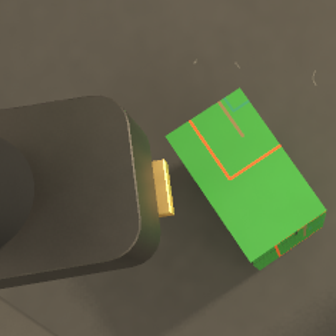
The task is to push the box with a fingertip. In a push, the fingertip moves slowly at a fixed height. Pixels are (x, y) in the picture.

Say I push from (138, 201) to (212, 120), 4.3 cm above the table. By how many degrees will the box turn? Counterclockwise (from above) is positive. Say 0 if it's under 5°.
-41
